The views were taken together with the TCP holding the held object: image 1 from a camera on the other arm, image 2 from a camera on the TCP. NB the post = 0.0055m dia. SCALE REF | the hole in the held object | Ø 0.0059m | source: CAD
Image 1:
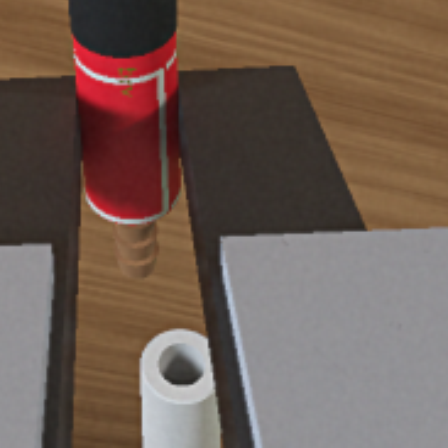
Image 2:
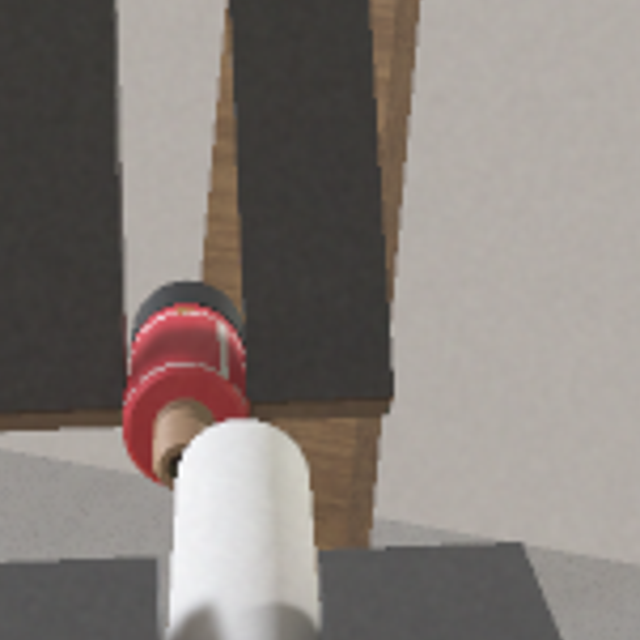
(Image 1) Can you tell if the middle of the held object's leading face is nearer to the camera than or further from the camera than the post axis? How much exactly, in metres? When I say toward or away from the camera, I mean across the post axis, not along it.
Nearer, 0.0030 m
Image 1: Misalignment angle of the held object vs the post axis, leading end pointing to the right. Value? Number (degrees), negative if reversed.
1
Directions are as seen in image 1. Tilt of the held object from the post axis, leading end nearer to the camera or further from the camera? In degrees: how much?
Nearer, 6°
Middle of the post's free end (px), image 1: (137, 265)
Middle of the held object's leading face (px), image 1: (181, 364)
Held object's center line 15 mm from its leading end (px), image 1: (181, 428)
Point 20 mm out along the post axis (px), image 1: (143, 372)
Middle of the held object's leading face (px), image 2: (243, 481)
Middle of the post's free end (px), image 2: (184, 468)
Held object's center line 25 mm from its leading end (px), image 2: (244, 626)
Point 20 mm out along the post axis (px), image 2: (181, 543)
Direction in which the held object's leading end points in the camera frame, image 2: [0.02, -0.20, 0.98]
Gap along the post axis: 0.0148 m
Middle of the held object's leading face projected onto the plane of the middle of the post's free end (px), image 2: (240, 430)
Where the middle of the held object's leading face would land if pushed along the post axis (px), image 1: (178, 283)
